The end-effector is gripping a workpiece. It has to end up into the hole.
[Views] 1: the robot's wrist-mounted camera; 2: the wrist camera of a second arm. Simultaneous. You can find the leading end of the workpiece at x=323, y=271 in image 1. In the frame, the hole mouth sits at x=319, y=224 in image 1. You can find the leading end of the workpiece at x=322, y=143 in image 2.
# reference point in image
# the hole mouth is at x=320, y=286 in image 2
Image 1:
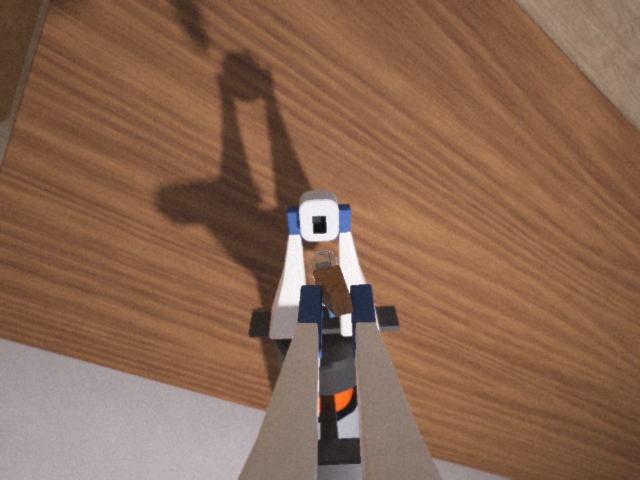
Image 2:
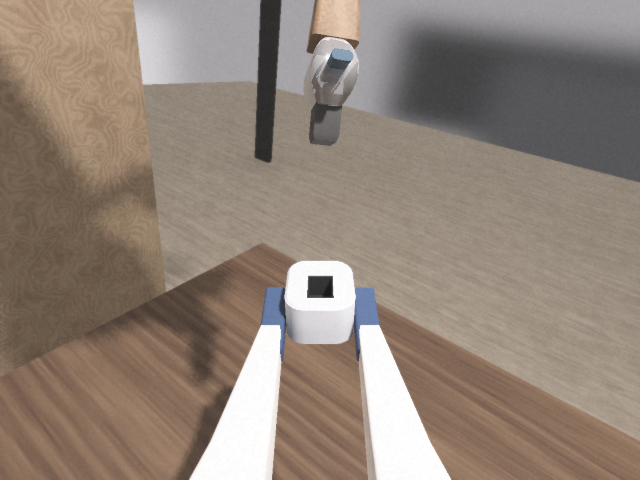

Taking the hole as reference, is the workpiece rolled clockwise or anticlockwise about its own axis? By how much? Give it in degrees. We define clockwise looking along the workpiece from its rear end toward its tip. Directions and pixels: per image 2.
7 degrees anticlockwise
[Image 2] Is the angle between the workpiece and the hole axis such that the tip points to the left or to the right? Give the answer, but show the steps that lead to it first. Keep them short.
Tip at x=322, y=143
30 mm back along its center line: x=333, y=26
If it were straight, that would be at x=323, y=13
The difference has a component of 11.2 px to the right
At about 4.05 px/mm, that's 11.2 / 4.05 = 2.8 mm
Its rear end leans asin(2.8 / 30) = 5° that way, so its tip points to the left
So: Left
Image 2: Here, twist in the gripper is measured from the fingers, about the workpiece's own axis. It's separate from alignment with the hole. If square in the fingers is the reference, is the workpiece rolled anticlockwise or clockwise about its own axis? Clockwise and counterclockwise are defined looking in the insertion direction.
Anticlockwise
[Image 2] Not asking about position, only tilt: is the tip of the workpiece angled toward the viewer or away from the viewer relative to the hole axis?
Toward
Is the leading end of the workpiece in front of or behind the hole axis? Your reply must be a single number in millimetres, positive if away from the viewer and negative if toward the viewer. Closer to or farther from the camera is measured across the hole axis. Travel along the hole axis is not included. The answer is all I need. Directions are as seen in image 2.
-1.6
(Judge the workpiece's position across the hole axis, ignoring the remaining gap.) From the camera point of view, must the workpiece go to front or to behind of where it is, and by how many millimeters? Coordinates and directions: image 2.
To behind, 1.6 mm
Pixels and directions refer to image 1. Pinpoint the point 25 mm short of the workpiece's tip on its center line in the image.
x=329, y=282
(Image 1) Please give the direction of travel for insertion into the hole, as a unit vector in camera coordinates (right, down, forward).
[-0.02, -0.48, 0.88]
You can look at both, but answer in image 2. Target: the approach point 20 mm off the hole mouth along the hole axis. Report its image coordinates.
x=320, y=236
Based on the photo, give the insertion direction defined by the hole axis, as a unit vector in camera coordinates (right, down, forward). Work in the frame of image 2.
[0.00, 0.86, 0.51]
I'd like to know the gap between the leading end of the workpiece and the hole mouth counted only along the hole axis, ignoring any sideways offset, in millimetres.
50.5
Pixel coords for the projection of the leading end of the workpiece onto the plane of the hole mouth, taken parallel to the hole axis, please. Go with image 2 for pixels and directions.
x=322, y=288
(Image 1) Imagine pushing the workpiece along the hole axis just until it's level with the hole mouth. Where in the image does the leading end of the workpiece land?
x=320, y=227
